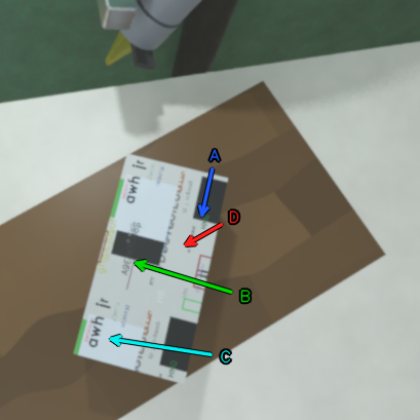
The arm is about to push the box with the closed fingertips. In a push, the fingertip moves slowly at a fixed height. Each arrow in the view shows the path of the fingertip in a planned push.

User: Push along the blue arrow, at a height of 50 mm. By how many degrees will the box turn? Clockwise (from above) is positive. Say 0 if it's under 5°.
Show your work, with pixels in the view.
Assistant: The push goes from (212, 169) to (202, 214).
In the view, it goes mostly down.
The center of mass is at (150, 265).
The push's line passes right of the center of mass.
Pushing down, right of the center of mass, turns it clockwise.
Answer: 8
